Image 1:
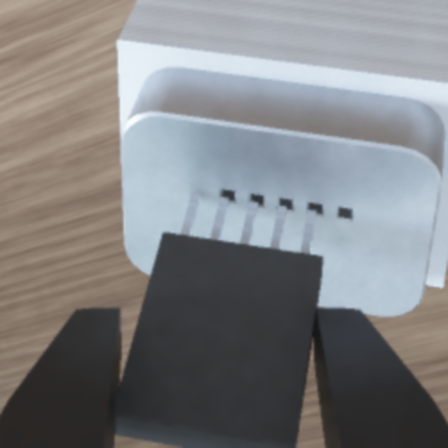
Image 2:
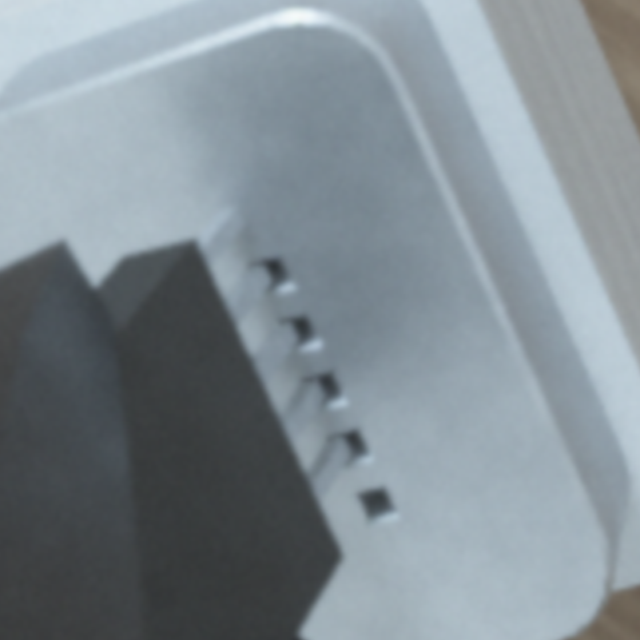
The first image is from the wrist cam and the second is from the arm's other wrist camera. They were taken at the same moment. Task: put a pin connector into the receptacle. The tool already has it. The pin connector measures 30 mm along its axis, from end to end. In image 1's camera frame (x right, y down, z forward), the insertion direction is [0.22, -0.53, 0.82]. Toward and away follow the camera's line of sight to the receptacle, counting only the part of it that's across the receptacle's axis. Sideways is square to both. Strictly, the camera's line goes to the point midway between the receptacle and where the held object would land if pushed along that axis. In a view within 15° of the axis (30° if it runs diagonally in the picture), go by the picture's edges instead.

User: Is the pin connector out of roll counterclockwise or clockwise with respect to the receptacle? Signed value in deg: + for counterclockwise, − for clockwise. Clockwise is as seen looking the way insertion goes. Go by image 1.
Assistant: 0
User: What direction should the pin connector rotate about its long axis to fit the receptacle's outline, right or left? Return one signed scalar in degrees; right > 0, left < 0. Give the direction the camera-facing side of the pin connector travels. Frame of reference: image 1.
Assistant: 0
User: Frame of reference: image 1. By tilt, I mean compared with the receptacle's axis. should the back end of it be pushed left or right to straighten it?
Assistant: left
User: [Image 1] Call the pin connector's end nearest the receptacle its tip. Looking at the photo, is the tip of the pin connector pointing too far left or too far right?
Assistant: It's pointing too far left.
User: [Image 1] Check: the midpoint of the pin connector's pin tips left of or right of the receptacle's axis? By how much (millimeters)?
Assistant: left, 3.8 mm
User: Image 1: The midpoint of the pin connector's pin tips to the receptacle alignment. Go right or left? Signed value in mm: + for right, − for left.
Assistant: 3.8
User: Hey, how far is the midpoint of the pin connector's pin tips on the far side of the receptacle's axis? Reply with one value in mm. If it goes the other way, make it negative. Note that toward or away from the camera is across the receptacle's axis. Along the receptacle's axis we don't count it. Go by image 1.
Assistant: 0.9
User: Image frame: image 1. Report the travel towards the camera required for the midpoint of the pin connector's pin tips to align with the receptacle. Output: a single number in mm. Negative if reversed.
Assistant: 0.9
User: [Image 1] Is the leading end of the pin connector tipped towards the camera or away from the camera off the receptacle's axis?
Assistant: towards
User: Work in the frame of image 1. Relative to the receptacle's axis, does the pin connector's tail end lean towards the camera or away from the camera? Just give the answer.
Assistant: away
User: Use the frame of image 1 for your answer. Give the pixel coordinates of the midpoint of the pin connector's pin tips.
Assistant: (253, 204)
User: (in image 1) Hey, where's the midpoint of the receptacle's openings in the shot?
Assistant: (286, 205)
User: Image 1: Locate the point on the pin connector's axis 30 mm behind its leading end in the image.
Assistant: (202, 437)
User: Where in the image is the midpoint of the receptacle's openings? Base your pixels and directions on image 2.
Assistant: (323, 391)
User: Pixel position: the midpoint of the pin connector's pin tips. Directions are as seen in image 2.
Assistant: (286, 332)
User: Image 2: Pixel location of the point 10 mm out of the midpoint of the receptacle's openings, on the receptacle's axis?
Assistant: (283, 485)
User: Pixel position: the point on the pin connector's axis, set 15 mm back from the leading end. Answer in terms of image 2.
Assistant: (176, 486)
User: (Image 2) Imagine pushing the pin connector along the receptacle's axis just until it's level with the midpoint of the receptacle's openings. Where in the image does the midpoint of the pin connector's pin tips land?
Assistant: (287, 330)
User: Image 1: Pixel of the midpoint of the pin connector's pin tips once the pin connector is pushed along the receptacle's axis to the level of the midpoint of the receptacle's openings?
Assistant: (253, 202)
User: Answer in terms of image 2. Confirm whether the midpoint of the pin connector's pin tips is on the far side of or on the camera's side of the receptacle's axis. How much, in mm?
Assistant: camera's side, 2.4 mm
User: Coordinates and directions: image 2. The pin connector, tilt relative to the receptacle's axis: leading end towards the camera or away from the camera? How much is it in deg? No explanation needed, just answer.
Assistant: towards, 7°
